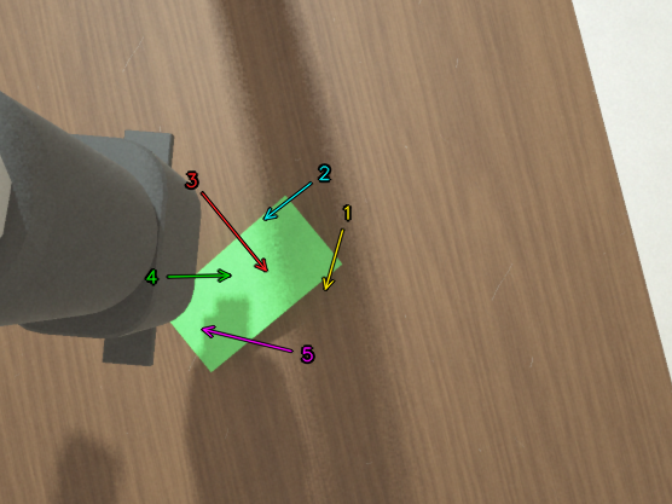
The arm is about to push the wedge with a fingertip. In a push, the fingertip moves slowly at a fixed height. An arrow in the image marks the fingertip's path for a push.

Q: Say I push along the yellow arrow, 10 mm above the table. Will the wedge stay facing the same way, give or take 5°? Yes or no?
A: No
